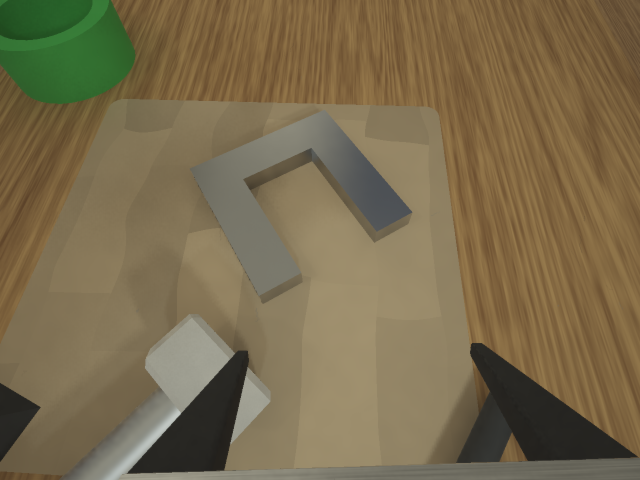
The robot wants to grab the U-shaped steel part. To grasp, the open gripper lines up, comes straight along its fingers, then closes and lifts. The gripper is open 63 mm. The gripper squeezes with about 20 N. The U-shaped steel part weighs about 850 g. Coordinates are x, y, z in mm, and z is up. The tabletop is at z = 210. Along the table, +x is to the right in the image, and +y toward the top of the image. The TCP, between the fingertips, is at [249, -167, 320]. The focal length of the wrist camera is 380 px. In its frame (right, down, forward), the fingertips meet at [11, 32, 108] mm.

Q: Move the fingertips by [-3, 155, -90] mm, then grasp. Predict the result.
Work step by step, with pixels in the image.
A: Open fingertips: [288, 153] and [379, 150]
Their height above the table: 20 mm
Way in: clear.
Between the pads: nothing. They close 5 mm to the side of it.
Answer: The fingers miss it, and close on air.
